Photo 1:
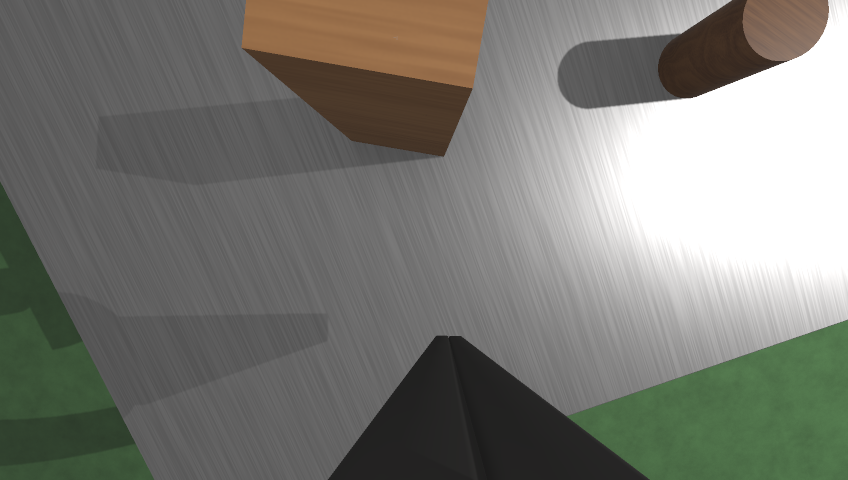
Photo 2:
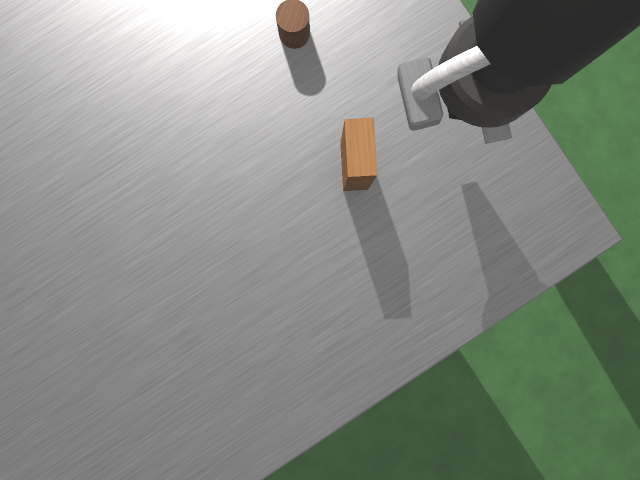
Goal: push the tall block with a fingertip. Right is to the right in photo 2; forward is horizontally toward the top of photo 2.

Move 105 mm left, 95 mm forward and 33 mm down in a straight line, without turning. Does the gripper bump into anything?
No.
